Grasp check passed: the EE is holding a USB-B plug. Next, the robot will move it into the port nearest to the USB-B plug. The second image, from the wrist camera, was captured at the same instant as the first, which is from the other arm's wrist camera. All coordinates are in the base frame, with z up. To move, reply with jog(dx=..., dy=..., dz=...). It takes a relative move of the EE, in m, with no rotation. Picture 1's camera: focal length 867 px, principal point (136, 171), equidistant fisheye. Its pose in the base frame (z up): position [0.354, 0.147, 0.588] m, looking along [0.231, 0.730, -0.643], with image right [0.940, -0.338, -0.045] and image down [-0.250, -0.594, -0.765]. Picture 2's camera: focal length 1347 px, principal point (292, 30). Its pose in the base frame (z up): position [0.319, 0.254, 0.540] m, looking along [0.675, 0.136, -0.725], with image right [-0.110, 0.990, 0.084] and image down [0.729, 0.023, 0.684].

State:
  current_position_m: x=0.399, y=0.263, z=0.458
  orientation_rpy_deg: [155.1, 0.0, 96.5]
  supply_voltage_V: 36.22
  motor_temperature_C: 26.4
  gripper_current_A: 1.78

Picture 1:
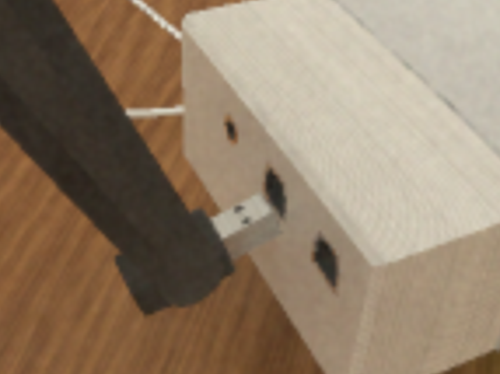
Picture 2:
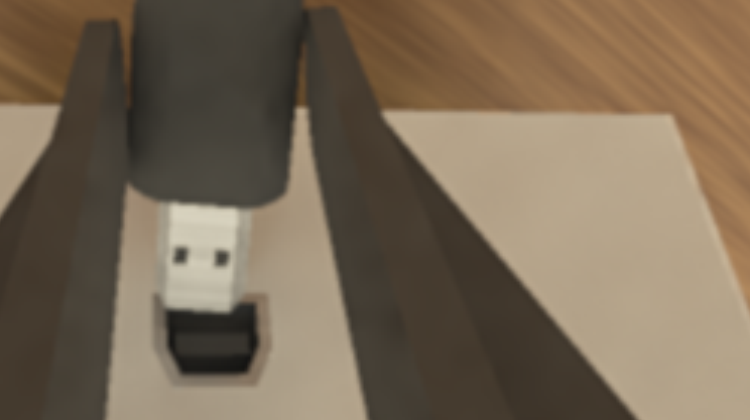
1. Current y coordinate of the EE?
0.263 m
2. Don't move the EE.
jog(dx=0.000, dy=0.000, dz=0.000)
